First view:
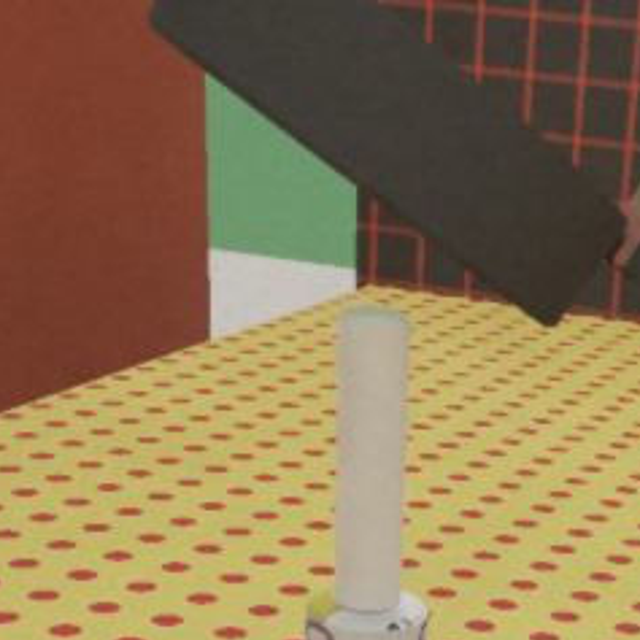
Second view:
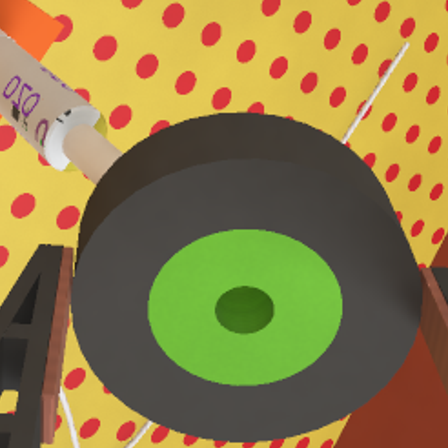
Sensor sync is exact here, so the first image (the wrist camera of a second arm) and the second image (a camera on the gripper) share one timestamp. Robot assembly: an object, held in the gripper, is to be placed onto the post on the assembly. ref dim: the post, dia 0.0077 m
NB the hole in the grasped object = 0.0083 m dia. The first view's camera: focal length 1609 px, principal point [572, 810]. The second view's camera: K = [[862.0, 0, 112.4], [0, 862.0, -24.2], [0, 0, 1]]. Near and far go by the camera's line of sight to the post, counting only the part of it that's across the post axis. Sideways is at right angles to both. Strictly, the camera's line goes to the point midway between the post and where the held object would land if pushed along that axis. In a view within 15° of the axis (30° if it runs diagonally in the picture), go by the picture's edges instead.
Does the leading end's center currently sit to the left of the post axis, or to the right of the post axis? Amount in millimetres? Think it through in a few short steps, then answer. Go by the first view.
Leading end at [356, 184], post at [374, 311]
Gap along the axis ≈ 13.1 mm
Pushed straight on, it lands at [354, 316]
Its miss has a component of 19.9 px to the left
Scale that way ≈ 9.49 px/mm
Offset = 19.9 / 9.49 = 2.1 mm
=> left, 2.1 mm

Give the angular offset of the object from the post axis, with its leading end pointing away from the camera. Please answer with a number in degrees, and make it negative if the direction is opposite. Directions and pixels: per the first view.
-7

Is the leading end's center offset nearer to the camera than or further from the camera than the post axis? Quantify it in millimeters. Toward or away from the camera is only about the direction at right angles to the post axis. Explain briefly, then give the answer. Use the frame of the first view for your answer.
The first view: leading end at [356, 184], post at [374, 311]
The second view: leading end at [235, 249], post at [173, 227]
Let g be the gap along the axis, d the offset away from the first view's camera, and s the offset to the right in the first view
s ≈ -2.1 mm
In the first view it looks 12.2 mm out along the axis: 0.98 g + 0.19 d = 12.2
In the second view it looks -3.9 mm across the axis (down is positive): 0.75 d + 0.67 s = -3.9
Solving: g = 13.1 mm, d = -3.3 mm
=> nearer, 3.3 mm

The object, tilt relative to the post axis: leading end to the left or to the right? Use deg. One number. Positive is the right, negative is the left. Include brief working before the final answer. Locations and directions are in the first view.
Leading end at [356, 184]
10 mm back along its center line: [412, 98]
If it were straight, that would be at [359, 77]
The difference has a component of 54.5 px to the right
At about 10.15 px/mm, that's 54.5 / 10.15 = 5.4 mm
Its rear end leans asin(5.4 / 10) = 33° that way, so its leading end points to the left
=> -33
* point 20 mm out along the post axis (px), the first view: [379, 109]
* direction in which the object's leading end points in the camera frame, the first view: [-0.59, 0.77, 0.23]
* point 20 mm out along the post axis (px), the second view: [250, 297]
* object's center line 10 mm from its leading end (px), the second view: [242, 294]
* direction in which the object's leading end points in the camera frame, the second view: [0.04, -0.34, 0.94]
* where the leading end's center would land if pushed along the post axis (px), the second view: [186, 207]

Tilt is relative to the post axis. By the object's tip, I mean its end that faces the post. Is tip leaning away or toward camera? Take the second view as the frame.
away
